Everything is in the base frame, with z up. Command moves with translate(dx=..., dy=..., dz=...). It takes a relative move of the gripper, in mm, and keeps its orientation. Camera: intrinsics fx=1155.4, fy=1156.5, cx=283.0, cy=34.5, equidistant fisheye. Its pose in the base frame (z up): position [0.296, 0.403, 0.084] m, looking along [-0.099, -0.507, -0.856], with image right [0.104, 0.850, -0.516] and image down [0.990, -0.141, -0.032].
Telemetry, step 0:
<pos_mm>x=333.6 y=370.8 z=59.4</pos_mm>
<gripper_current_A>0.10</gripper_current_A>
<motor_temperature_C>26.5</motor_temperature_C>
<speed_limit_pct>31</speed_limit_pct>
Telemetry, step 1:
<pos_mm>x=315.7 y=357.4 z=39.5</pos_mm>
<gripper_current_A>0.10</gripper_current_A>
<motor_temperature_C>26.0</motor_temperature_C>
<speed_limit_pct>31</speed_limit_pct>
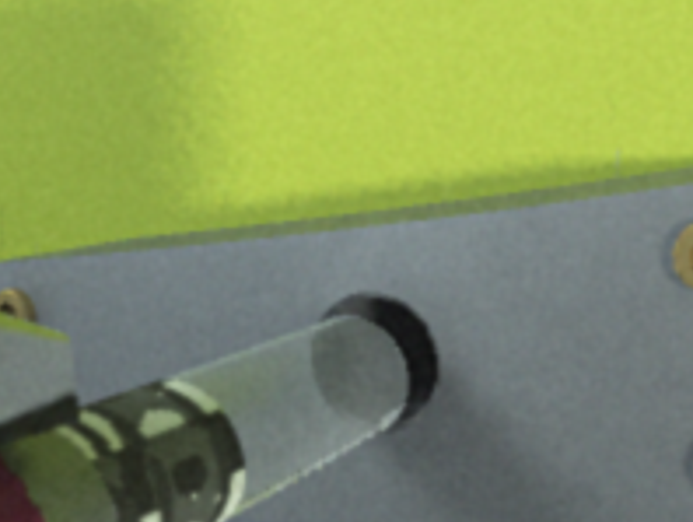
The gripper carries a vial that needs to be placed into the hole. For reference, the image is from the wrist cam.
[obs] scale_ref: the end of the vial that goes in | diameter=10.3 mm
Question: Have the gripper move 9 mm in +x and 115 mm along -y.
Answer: translate(dx=9.0, dy=-115.0, dz=0.0)

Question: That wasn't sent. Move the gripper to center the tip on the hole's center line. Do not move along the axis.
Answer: translate(dx=-0.1, dy=-0.2, dz=0.0)

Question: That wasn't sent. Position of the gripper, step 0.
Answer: x=333.6 y=370.8 z=59.4
